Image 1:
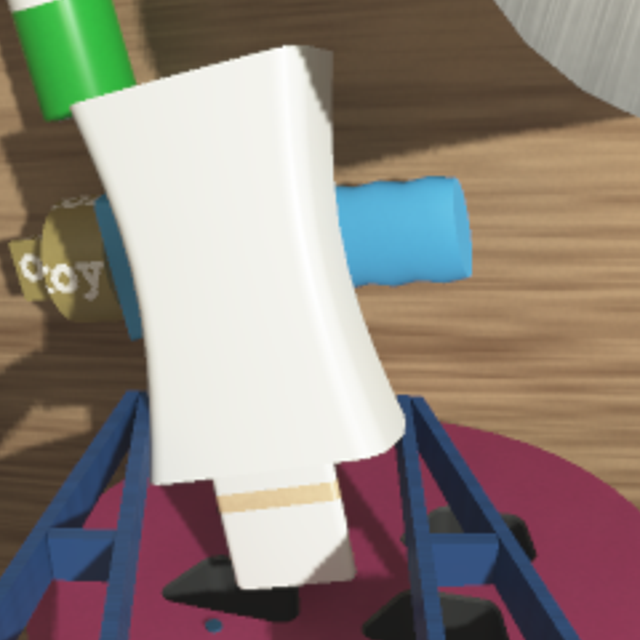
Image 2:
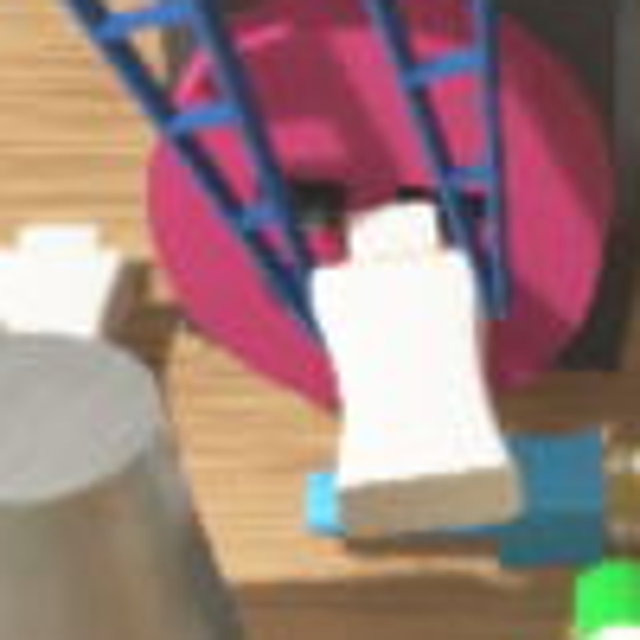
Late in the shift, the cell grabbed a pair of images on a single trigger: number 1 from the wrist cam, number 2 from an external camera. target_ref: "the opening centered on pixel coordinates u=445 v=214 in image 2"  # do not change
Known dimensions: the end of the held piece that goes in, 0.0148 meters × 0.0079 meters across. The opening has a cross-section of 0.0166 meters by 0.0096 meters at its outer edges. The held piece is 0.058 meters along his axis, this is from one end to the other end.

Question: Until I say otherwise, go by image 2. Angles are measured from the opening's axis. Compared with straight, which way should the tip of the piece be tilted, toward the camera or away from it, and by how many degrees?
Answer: Away from the camera, 11°
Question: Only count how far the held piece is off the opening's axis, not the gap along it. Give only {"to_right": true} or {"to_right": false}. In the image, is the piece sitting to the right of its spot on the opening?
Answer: {"to_right": false}
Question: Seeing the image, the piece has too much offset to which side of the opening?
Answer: The left
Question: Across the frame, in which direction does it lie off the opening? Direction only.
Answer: left
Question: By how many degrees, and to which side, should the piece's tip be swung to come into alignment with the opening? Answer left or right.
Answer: 20 degrees, right
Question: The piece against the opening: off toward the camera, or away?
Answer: away
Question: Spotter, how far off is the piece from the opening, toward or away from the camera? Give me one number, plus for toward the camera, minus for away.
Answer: -2.9 mm
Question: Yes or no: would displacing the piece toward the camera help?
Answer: Yes
